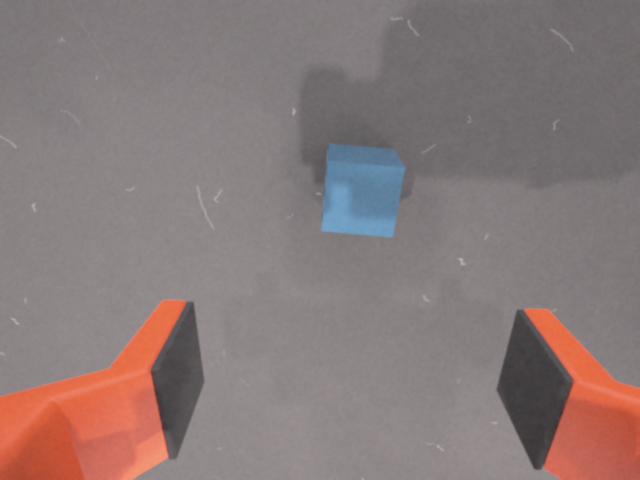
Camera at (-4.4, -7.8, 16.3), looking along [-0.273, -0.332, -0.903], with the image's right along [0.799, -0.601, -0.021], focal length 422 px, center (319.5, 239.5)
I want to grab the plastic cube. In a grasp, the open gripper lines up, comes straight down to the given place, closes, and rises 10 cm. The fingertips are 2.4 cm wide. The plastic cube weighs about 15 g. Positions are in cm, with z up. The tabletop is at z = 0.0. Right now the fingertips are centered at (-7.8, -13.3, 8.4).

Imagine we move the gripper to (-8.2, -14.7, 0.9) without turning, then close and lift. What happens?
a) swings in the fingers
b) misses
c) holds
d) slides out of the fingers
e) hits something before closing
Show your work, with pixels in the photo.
Open fingertips: (267, 249) and (441, 253)
Their height above the table: 0.9 cm
Way in: clear.
Between the pads: nothing. They close 0.3 cm to the side of it.
Answer: b
